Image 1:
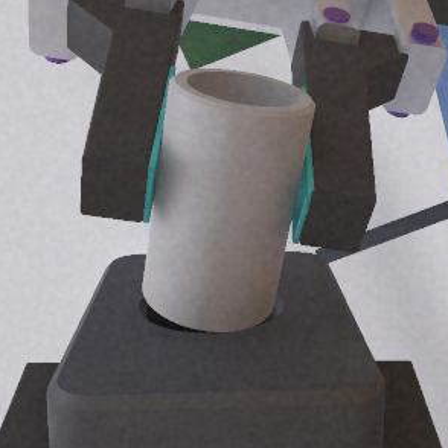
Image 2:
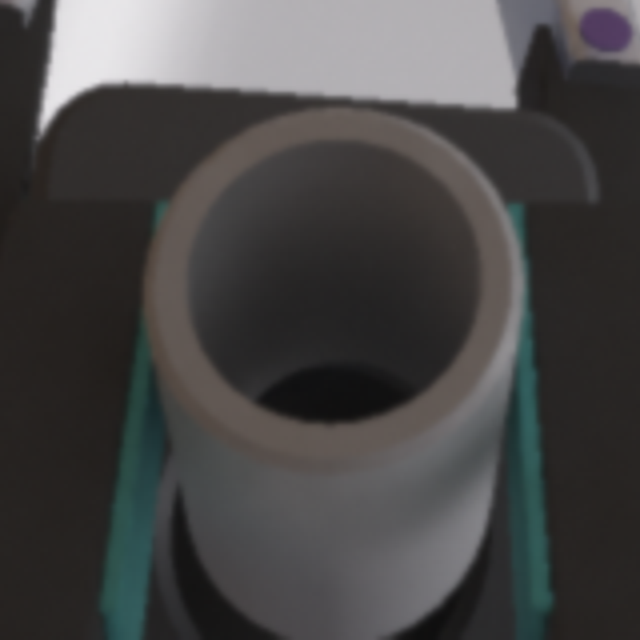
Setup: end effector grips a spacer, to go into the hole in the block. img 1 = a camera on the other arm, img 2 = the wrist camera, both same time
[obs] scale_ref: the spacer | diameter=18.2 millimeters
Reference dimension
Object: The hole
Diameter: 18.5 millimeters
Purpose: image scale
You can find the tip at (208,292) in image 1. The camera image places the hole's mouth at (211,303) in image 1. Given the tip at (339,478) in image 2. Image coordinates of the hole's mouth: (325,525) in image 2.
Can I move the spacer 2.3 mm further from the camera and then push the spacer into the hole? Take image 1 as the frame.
No. Swing the spacer's back end 9.1° to the left and 11.3° further from the camera, pivoting on its tip. Then make that move, and guide it straight in.
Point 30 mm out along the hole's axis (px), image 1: (209,90)
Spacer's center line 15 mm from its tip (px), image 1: (225,194)
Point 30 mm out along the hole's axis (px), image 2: (417,459)
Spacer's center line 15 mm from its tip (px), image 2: (337,385)
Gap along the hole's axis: 2.4 mm
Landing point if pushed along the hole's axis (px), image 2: (333,483)
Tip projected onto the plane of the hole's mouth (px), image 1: (208,309)
